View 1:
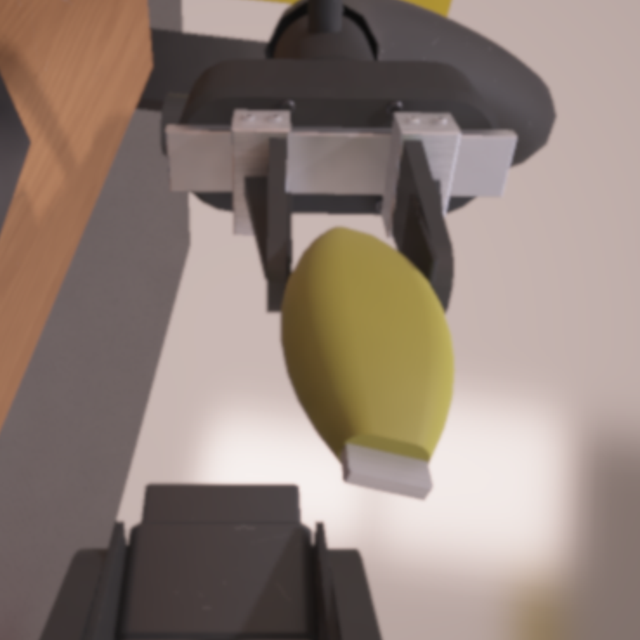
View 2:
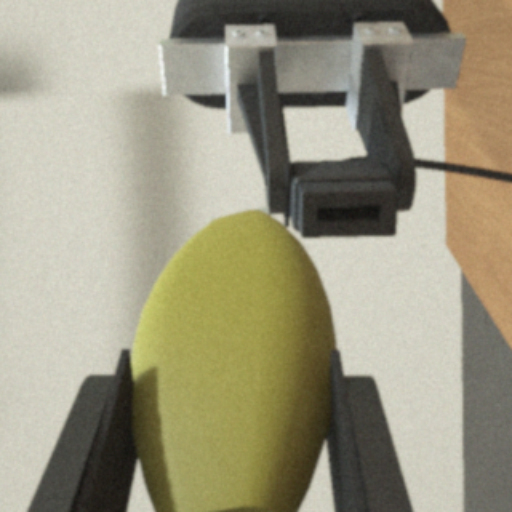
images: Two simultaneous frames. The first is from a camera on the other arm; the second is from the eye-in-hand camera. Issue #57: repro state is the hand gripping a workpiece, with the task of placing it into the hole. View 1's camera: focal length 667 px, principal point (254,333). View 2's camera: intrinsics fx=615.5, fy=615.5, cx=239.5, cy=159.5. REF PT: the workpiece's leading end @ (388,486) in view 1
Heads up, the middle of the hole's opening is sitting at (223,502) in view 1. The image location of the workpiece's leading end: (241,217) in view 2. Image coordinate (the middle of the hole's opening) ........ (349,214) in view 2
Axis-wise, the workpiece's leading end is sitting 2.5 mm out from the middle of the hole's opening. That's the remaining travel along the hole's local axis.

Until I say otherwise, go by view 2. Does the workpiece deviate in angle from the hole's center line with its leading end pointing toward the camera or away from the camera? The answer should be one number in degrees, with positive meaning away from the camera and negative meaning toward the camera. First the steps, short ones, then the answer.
Leading end at (241,217)
50 mm back along its center line: (233,365)
If it were straight, that would be at (242,322)
The difference has a component of 41.9 px away from the camera
At about 5.26 px/mm, that's 41.9 / 5.26 = 8.0 mm
Its tail end leans asin(8.0 / 50) = 9° that way, so its leading end points toward the camera
So: -9
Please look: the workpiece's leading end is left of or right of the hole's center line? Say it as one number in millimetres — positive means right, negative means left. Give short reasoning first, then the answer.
Leading end at (241,217), hole at (349,214)
Gap along the axis ≈ 2.5 mm
Pushed straight in, it lands at (240,214)
Its miss has a component of 104.9 px left
Scale that way ≈ 4.01 px/mm
Offset = 104.9 / 4.01 = 26.2 mm
So: -26.2
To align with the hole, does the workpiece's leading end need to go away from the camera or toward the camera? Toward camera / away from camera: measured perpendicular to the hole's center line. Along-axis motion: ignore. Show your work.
View 2: leading end at (241,217), hole at (349,214)
View 1: leading end at (388,486), hole at (223,502)
Let g be the gap along the axis, d the offset away from view 2's camera, and s the offset to the right in view 2
s ≈ -26.2 mm
In view 2 it looks -10.8 mm out along the axis: 0.38 g + 0.9 d + 0.2 s = -10.8
In view 1 it looks 3.1 mm out along the axis: 0.88 g - 0.47 d + 0.09 s = 3.1
Solving: g = 2.4 mm, d = -7.2 mm
So: away
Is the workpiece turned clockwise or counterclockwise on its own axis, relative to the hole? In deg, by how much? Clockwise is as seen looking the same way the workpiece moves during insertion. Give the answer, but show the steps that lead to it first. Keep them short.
Across its leading end, its midline runs from (213,224) to (268,211)
Matched to the hole, that would run from (212,218) to (269,217)
So it's rolled about 16° counterclockwise
So: 16° counterclockwise
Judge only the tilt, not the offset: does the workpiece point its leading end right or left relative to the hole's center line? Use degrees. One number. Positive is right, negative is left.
4
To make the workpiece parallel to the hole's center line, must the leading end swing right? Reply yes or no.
no
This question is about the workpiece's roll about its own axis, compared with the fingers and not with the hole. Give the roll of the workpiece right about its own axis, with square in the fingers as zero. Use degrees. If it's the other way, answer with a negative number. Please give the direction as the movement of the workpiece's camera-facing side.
-16
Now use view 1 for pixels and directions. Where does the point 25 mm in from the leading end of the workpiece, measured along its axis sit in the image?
(372,386)
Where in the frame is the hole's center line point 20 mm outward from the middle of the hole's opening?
(227,403)
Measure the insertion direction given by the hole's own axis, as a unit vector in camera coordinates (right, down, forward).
[0.00, 0.73, -0.68]
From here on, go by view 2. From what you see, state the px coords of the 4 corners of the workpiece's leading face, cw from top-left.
(211,219), (267,205), (270,216), (215,229)
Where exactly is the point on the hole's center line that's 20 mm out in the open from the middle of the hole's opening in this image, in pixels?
(365,246)
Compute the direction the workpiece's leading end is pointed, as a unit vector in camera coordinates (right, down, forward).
[0.03, -0.42, 0.91]
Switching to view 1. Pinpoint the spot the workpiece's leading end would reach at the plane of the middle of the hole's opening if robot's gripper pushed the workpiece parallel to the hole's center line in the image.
(390,500)
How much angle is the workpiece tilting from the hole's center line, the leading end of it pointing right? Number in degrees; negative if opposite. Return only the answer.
-1
